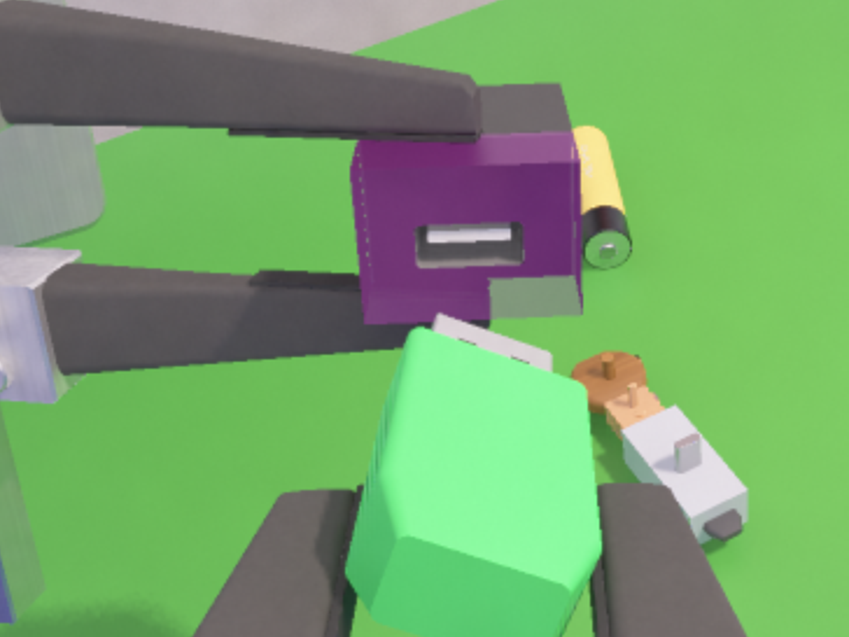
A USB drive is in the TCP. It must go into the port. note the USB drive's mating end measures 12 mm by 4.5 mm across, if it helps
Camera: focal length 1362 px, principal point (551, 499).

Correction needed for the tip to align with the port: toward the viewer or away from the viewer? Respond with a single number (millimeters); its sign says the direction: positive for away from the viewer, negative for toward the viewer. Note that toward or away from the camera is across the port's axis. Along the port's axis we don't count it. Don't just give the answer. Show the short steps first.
Tip at (487, 352), port at (469, 245)
Gap along the axis ≈ 28.4 mm
Pushed straight in, it lands at (483, 254)
Its miss has a component of 9.0 px away from the viewer
Scale that way ≈ 8.2 px/mm
Offset = 9.0 / 8.2 = 1.1 mm
=> -1.1
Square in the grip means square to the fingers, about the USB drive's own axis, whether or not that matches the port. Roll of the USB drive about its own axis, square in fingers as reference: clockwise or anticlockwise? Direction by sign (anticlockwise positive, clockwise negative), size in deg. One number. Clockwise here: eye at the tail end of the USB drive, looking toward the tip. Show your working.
Across its tip, its midline runs from (429, 332) to (544, 371)
Square in the fingers, that would run from (426, 353) to (547, 351)
So it's rolled about 21° clockwise
=> -21
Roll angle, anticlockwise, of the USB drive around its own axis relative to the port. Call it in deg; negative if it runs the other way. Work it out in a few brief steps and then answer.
Across its tip, its midline runs from (429, 332) to (544, 371)
Matched to the port, that would run from (426, 354) to (547, 350)
So it's rolled about 22° clockwise
=> -22
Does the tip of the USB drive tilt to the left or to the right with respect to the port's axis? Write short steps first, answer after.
Tip at (487, 352)
30 mm back along its center line: (477, 491)
If it were straight, that would be at (493, 504)
The difference has a component of 14.9 px to the left
At about 12.54 px/mm, that's 14.9 / 12.54 = 1.2 mm
Its tail end leans asin(1.2 / 30) = 2° that way, so its tip points to the right
=> Right
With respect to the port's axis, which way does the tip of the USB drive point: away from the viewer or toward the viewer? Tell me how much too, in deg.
Away, 2 degrees
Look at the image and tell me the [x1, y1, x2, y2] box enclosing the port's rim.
[413, 221, 524, 268]
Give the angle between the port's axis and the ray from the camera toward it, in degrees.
19 degrees
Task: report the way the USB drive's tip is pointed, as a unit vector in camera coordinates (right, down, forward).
[-0.02, -0.46, 0.89]
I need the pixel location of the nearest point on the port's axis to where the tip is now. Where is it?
(470, 342)
